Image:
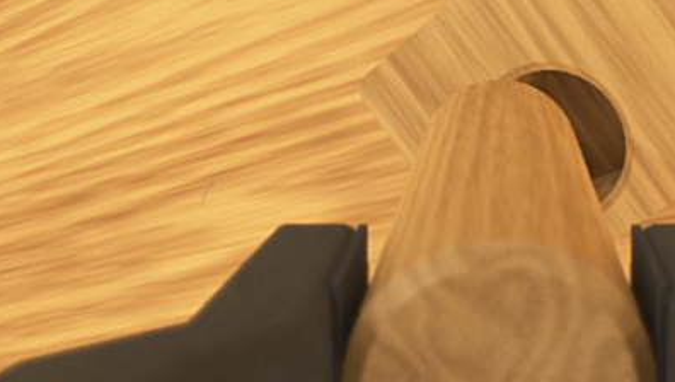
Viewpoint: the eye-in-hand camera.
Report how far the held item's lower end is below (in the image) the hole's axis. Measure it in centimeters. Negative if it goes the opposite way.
-0.35
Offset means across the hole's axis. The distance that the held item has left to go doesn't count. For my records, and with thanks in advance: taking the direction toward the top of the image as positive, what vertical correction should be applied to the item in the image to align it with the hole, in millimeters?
-3.5 mm
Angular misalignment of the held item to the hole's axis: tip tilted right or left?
Left
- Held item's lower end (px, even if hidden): [499, 153]
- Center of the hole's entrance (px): [550, 145]
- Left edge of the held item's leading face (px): [432, 153]
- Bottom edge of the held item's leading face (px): [499, 218]
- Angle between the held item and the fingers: 0 degrees
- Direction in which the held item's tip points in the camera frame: [0.00, -0.16, 0.99]
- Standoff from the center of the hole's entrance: 2.18 cm
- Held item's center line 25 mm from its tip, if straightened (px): [445, 190]
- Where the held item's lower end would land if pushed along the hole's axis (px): [536, 128]
